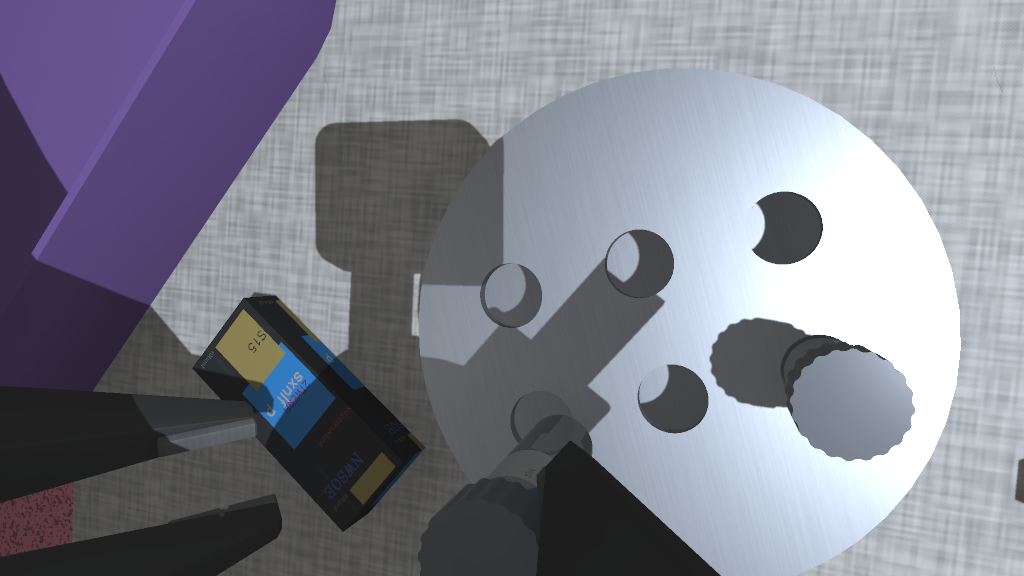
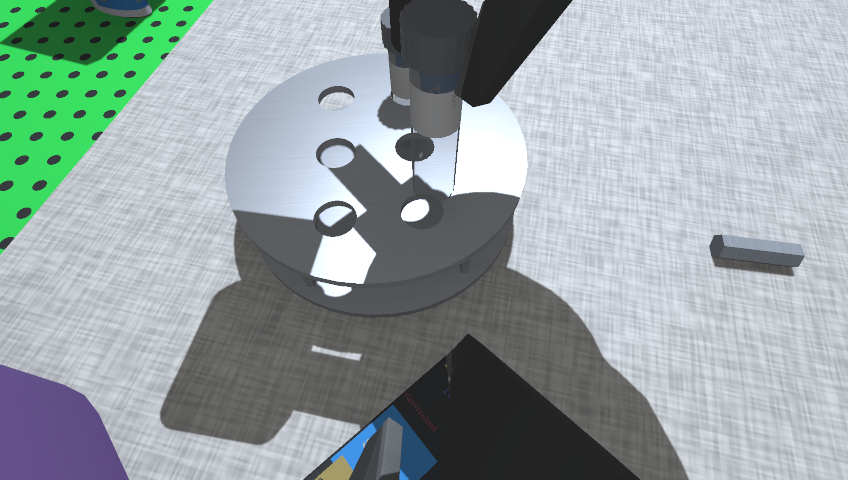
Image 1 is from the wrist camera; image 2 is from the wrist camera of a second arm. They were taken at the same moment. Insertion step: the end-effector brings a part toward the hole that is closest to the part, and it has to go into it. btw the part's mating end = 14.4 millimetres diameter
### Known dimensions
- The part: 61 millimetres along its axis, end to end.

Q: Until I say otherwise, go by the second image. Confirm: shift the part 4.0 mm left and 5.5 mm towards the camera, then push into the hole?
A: Not yet. Tilt the part's back end 2° towards the camera, pivoting on its leading end. Then make that move, and push it straight in.
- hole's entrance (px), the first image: (541, 423)
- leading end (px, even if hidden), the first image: (560, 445)
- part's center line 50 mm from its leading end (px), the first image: (501, 533)
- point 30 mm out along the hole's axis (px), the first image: (502, 459)
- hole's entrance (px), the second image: (422, 211)
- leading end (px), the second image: (433, 187)
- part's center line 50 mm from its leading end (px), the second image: (437, 58)
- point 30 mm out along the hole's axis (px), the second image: (421, 153)
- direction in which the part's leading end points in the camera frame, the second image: [0.00, 0.55, 0.84]
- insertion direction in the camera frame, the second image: [0.00, 0.51, 0.86]
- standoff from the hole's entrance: 6.4 mm
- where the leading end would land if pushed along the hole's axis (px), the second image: (433, 198)
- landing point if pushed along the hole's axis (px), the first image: (566, 438)

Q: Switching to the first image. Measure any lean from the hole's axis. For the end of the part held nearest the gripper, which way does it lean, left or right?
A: right

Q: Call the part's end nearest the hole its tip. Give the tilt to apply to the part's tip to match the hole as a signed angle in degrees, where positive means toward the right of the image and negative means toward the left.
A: +2°

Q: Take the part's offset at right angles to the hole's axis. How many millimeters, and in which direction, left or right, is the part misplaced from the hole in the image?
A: 6.0 mm, right

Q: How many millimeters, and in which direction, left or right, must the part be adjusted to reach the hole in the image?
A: 6.0 mm, left
